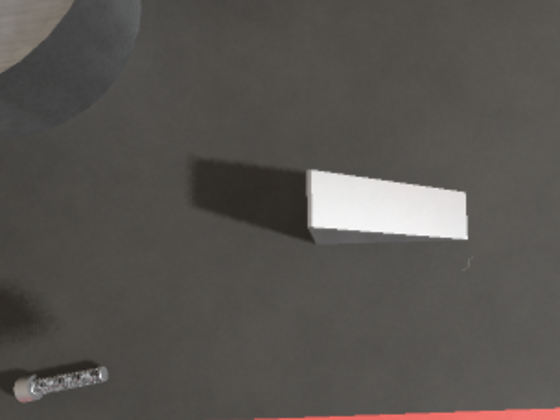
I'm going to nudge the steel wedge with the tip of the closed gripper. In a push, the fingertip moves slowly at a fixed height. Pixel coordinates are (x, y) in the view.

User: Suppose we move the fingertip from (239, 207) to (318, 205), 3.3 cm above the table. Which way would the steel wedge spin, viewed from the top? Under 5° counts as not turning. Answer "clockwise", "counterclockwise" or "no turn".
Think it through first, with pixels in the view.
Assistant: In the view, it goes mostly right.
The center of mass is at (369, 212). Projected to the push's height, it's at (371, 204).
The push's line passes through the center of mass.
Pushing right, through the center of mass, slides it with almost no turn.
Answer: no turn
